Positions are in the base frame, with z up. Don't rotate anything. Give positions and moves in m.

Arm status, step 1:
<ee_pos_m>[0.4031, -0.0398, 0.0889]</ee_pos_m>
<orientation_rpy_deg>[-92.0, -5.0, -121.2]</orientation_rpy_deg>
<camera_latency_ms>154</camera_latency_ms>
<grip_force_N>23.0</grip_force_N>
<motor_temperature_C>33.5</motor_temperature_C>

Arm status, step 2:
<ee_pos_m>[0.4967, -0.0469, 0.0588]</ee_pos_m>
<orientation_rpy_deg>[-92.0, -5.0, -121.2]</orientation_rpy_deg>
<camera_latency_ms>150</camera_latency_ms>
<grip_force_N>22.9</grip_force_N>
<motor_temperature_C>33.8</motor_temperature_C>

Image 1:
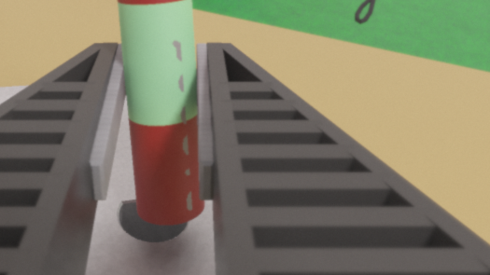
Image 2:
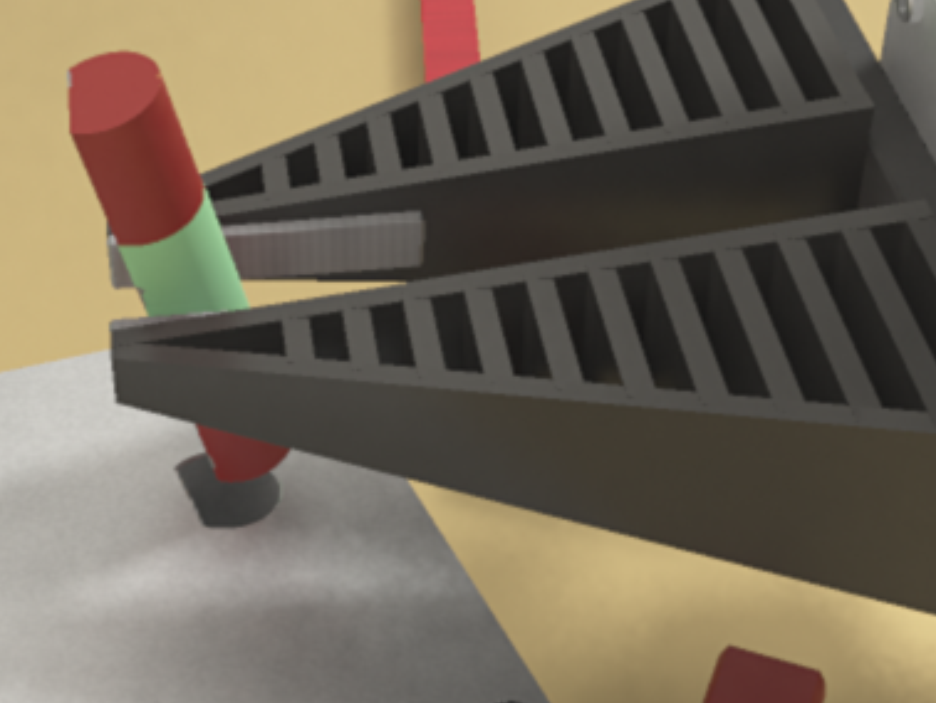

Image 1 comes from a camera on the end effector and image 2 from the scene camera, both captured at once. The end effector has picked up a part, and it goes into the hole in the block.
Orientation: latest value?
[-92.0, -5.0, -121.2]
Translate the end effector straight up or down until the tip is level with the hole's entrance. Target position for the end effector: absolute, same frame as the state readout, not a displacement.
[0.4967, -0.0469, 0.0539]
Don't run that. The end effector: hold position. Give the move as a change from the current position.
[0.0000, 0.0000, 0.0000]
